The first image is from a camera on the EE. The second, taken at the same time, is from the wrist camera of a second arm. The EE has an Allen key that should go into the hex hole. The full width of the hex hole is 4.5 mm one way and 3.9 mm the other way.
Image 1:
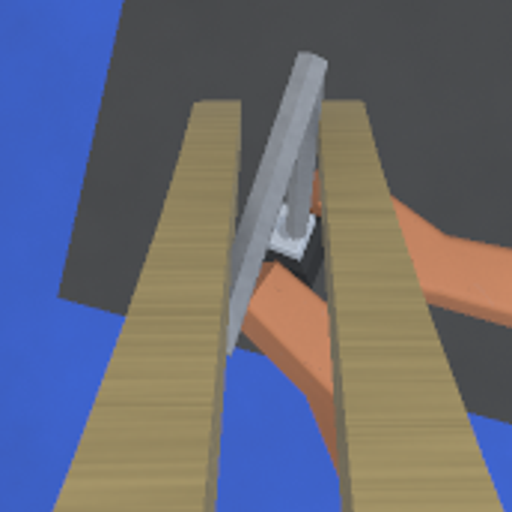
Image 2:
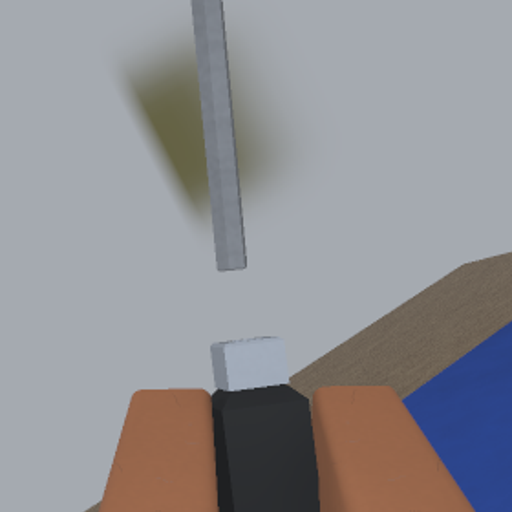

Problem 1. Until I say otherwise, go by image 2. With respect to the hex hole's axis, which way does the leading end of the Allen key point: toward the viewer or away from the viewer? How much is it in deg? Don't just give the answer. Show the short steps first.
If it were straight, the Allen key would be seen about 93° from end-on
It's seen about 88° from end-on
Its back end leans 93 - 88 = 5° toward the viewer, so its leading end points away from the viewer
Final answer: away, 5°
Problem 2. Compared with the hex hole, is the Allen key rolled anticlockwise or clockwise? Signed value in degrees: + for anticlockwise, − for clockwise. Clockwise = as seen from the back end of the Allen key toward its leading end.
4
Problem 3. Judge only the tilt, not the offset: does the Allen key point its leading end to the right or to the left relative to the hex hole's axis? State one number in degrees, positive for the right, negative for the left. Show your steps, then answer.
Leading end at [232, 269]
20 mm back along its center line: [215, 93]
If it were straight, that would be at [210, 97]
The difference has a component of 5.4 px to the right
At about 8.88 px/mm, that's 5.4 / 8.88 = 0.6 mm
Its back end leans asin(0.6 / 20) = 2° that way, so its leading end points to the left
Final answer: -2
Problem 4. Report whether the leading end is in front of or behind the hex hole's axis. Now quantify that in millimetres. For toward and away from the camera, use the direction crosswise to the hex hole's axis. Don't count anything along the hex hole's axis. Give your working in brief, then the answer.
Image 2: leading end at [232, 269], hex hole at [245, 339]
Image 1: leading end at [297, 229], hex hole at [287, 226]
Let g be the gap along the axis, d the offset away from image 2's camera, and s the offset to the right in image 2
s ≈ -0.5 mm
In image 2 it looks 8.1 mm out along the axis: 1.0 g + 0.04 d = 8.1
In image 1 it looks -0.9 mm out along the axis: 0.24 g + 0.83 d + 0.51 s = -0.9
Solving: g = 8.2 mm, d = -3.2 mm
Final answer: in front, 3.2 mm
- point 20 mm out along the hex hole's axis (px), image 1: [277, 197]
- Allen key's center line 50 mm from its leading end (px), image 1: [302, 151]
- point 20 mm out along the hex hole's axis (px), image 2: [224, 173]
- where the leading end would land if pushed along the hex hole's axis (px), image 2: [241, 341]
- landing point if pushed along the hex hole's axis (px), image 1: [300, 240]
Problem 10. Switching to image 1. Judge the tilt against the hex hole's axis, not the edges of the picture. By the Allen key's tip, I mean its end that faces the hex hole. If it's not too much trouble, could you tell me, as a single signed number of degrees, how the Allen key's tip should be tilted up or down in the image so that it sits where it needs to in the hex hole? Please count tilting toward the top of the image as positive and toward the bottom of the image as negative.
-2°
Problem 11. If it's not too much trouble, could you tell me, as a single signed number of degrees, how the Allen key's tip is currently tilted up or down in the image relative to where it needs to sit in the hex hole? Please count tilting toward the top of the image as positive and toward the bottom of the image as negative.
+2°
